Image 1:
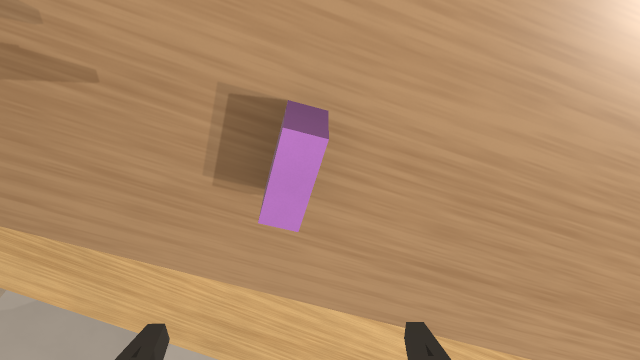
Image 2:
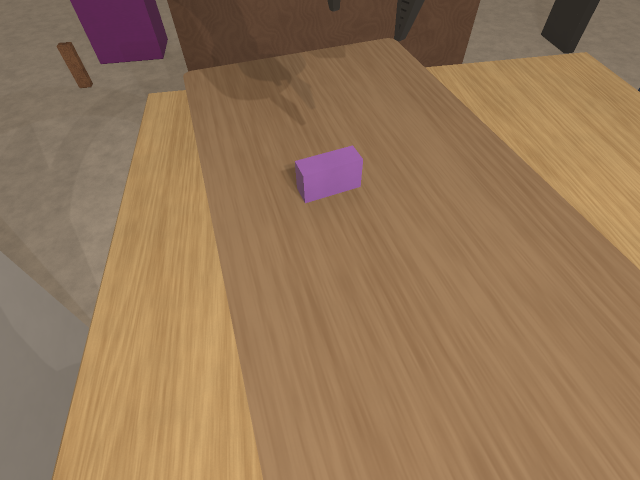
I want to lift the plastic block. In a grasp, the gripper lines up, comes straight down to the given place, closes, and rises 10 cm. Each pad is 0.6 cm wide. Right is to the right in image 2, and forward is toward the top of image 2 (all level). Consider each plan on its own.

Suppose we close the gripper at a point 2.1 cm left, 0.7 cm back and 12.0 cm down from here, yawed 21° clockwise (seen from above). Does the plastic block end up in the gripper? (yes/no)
yes

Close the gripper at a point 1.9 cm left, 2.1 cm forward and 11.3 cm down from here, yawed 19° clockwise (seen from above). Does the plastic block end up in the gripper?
No.

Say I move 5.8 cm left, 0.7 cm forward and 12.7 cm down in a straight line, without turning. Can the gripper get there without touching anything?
No.

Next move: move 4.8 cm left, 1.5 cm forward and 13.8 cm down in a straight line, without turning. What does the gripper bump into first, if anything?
The plastic block

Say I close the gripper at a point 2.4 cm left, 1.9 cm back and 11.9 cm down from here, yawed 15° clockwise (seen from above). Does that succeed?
Yes
